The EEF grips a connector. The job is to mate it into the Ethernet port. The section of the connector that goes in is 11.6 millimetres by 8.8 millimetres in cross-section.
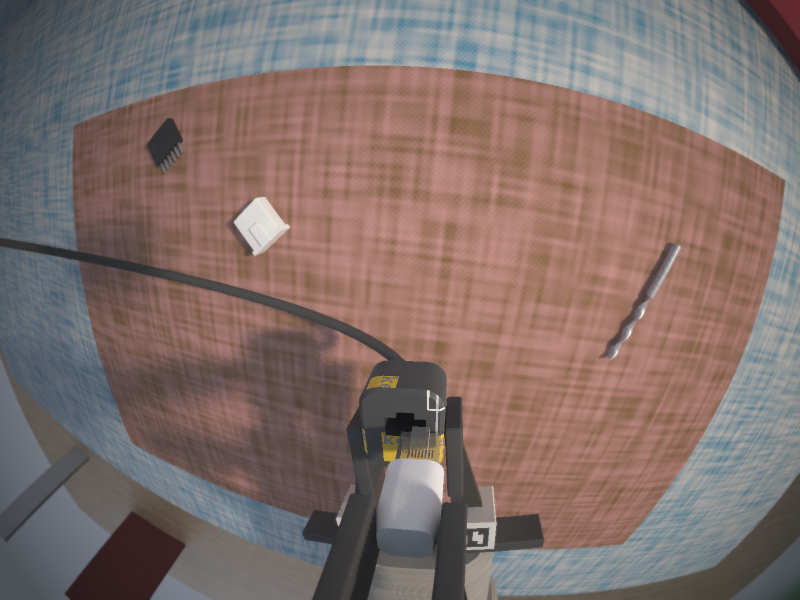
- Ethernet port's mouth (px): [405, 427]
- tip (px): [421, 440]
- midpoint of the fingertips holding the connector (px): [408, 525]
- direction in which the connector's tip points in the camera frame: [0.14, -0.30, 0.94]
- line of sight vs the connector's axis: 41°
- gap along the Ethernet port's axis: 1.1 mm
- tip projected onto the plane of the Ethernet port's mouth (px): [421, 438]
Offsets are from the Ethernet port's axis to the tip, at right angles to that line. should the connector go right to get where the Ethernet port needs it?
no
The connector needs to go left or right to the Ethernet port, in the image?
Left
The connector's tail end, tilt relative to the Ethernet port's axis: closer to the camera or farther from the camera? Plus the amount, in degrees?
1° closer
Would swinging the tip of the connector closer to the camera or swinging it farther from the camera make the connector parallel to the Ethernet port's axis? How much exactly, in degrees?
1° closer
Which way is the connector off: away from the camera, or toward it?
away
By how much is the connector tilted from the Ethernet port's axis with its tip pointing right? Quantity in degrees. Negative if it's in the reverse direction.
-1
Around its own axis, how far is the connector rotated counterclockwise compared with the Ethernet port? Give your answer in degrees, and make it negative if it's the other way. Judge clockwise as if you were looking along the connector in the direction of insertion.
0
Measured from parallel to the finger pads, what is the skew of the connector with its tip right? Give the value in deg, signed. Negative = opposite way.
-1
